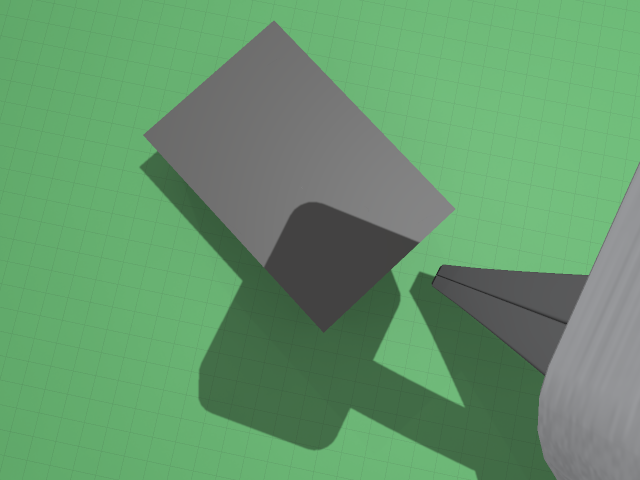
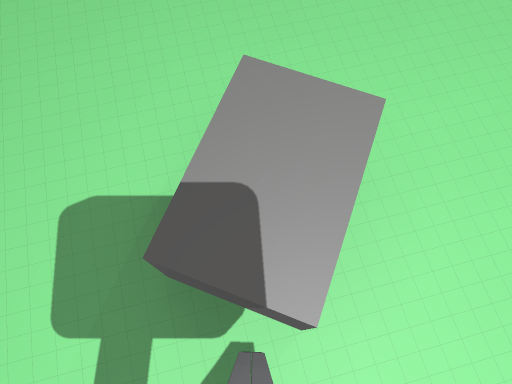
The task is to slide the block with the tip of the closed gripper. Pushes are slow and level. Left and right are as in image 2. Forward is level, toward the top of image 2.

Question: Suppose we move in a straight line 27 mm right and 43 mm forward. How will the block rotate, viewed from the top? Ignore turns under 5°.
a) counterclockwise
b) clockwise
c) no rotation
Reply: a

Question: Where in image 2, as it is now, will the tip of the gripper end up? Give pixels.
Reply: (320, 239)
